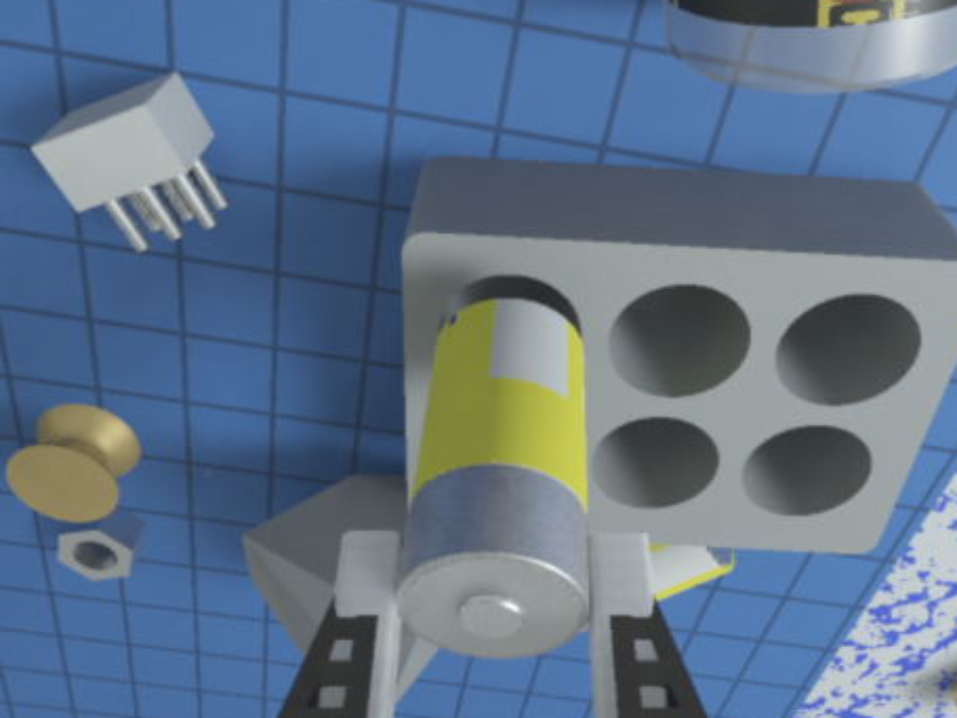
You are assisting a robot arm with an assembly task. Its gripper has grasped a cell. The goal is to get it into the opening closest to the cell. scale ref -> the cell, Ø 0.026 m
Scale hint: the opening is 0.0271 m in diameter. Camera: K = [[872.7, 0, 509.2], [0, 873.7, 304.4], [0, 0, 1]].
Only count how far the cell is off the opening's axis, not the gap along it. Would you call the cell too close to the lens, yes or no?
Yes
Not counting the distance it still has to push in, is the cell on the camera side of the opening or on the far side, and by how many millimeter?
On the camera side, 4.0 mm.
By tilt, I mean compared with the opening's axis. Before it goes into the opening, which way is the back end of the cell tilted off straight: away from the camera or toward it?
The back end is tilted 5° away from the camera.
